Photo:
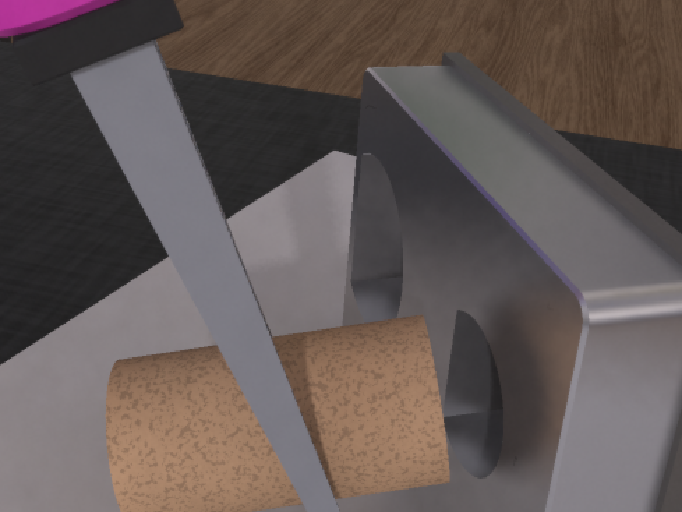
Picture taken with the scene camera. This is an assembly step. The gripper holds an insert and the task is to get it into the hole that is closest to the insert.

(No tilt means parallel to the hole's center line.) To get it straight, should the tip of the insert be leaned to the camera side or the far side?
Lean it 18° to the far side.
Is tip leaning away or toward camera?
toward
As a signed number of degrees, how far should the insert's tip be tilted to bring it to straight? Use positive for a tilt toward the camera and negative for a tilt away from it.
-18°
